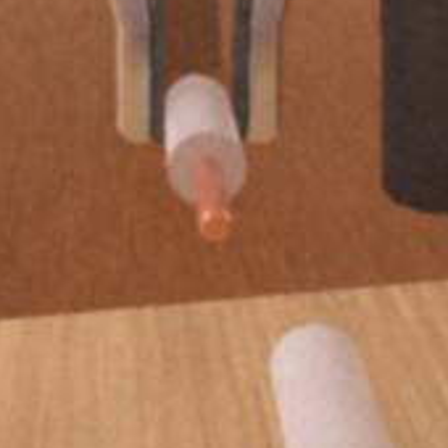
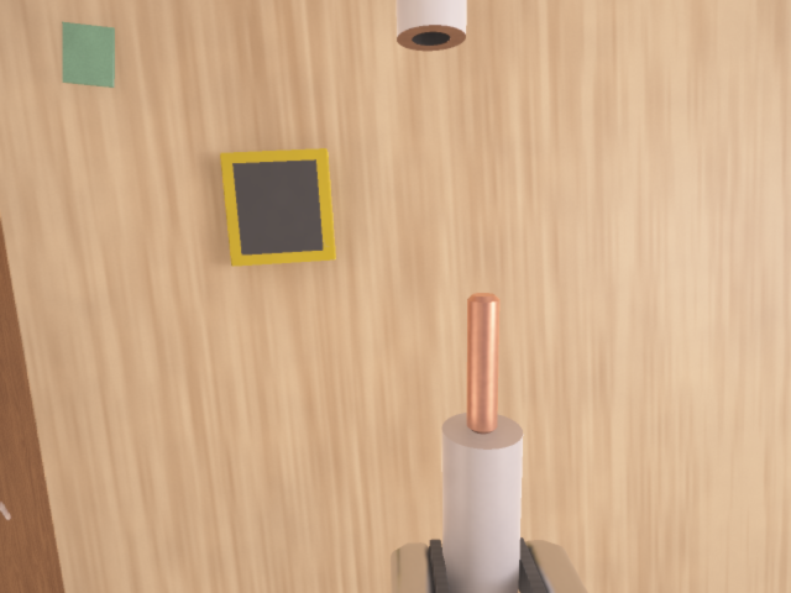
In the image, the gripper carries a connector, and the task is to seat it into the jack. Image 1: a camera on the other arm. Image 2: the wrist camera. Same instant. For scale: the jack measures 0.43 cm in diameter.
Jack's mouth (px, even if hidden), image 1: (314, 364)
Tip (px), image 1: (216, 226)
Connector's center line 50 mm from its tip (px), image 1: (195, 97)
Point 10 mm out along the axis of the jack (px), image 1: (298, 305)
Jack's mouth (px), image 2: (431, 38)
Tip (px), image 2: (483, 294)
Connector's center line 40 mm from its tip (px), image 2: (480, 574)
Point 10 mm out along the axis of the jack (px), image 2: (430, 133)
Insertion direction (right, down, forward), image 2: [-0.01, -0.98, -0.18]
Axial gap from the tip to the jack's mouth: 29.1 mm
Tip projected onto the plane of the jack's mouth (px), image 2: (489, 40)
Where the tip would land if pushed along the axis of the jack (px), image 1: (236, 371)

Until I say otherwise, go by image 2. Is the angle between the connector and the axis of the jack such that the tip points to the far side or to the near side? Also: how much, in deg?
0°

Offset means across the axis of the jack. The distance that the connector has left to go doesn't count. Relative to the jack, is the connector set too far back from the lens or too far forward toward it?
Too far back from the lens, 1.7 mm.

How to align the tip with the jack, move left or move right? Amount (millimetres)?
Left, 6.5 mm
